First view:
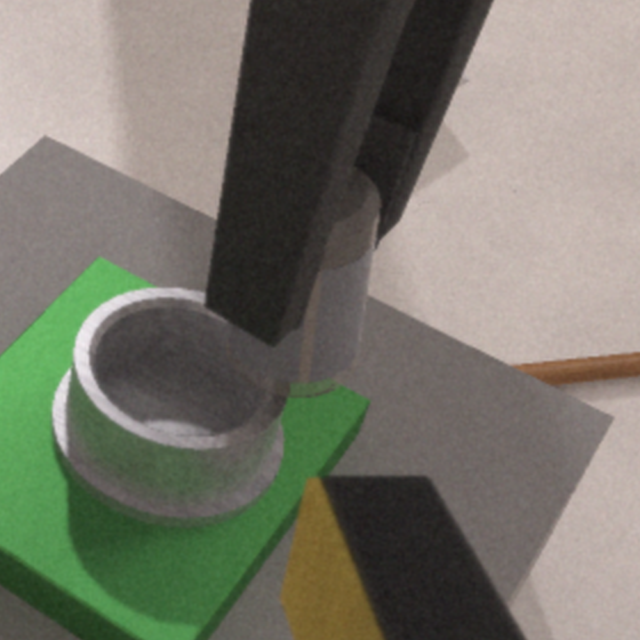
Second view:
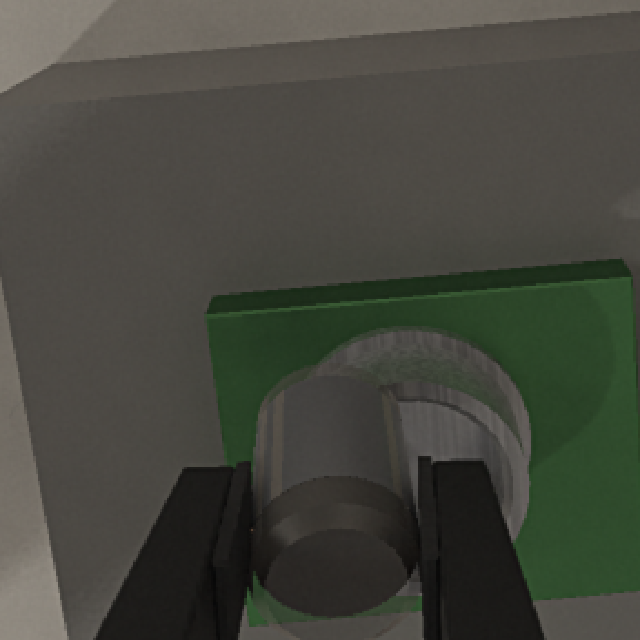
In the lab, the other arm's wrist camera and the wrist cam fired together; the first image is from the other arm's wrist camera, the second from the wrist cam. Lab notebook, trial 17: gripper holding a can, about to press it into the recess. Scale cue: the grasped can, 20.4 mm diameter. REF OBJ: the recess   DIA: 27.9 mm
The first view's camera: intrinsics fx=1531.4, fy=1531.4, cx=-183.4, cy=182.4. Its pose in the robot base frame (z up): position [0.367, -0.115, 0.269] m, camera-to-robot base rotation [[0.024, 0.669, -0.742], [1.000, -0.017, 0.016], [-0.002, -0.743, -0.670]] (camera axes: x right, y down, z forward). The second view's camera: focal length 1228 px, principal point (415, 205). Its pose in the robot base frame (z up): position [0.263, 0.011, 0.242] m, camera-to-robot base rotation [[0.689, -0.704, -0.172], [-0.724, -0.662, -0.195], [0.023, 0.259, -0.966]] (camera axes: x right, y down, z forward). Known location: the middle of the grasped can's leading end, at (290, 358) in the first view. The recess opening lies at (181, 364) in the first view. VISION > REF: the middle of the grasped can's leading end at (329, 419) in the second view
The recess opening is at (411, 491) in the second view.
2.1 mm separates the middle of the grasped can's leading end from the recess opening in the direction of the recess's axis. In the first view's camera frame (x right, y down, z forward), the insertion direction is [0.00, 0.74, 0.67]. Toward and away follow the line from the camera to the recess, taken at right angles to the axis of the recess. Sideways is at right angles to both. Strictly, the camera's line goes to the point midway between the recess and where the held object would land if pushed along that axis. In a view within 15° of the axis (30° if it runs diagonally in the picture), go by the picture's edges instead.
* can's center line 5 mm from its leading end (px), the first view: (292, 337)
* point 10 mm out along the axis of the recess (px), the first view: (191, 322)
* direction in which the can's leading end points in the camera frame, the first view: [0.12, 0.76, 0.64]
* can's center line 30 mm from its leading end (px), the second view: (335, 550)
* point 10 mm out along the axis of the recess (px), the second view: (412, 526)
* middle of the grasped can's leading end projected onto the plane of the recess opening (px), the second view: (329, 413)
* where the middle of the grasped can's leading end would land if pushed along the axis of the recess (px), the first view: (287, 367)

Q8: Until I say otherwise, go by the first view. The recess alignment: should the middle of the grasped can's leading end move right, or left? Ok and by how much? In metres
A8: left, 0.0162 m

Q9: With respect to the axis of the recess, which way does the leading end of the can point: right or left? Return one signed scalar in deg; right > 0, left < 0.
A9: 7

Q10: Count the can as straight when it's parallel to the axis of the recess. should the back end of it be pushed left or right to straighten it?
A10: right

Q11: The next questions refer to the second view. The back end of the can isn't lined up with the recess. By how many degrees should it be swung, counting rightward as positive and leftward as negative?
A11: -4°

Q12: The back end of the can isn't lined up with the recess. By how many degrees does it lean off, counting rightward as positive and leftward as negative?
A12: +4°
